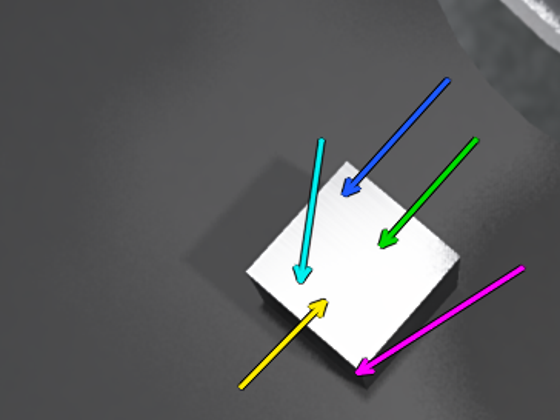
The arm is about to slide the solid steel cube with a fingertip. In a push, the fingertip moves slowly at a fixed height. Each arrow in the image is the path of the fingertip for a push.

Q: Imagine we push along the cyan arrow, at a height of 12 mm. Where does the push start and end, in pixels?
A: From (321, 140) to (300, 280)

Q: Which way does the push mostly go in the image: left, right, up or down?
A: down

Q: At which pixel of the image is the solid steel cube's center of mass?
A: (357, 279)

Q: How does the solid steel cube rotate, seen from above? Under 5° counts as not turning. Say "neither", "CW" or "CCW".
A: CCW
